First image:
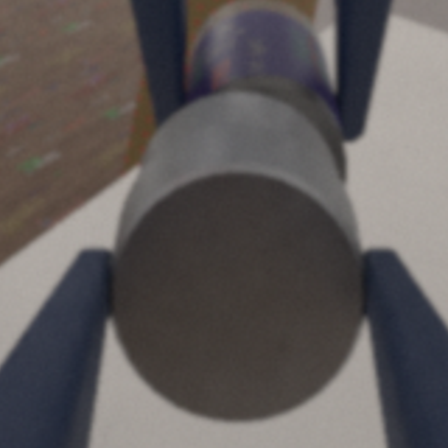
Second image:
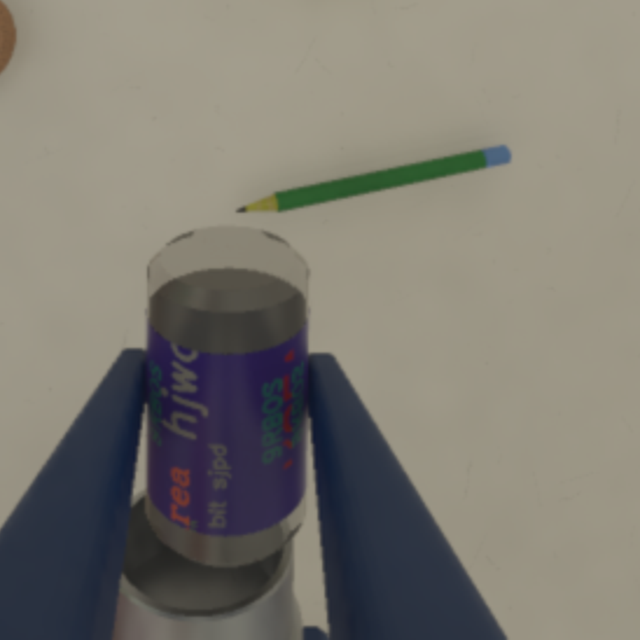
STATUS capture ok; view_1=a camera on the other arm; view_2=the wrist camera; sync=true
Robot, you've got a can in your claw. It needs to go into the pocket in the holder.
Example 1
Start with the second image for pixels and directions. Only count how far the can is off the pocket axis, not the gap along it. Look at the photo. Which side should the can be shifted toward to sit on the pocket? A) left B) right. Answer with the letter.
A
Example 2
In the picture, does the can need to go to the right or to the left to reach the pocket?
It needs to go to the left.
